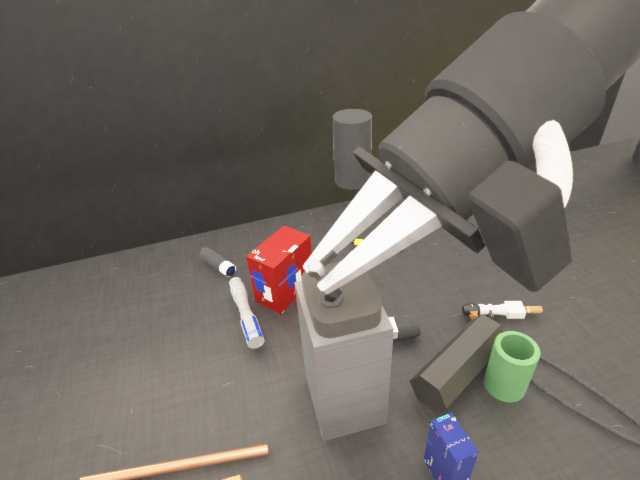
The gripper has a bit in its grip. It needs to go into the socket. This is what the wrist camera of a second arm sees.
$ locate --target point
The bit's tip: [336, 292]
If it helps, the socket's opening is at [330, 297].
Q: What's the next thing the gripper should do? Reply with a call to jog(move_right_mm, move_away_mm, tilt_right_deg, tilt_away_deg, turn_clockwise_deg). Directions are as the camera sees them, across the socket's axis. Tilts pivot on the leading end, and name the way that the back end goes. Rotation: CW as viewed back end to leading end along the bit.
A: jog(-3.5, 9.0, 17, 21, -1)
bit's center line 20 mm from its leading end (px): [325, 278]
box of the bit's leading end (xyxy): [331, 287, 341, 297]
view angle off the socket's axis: 45 degrees

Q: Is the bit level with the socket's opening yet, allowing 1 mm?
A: no
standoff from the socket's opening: 13.0 mm
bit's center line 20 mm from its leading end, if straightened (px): [335, 266]
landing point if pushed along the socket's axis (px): [336, 307]
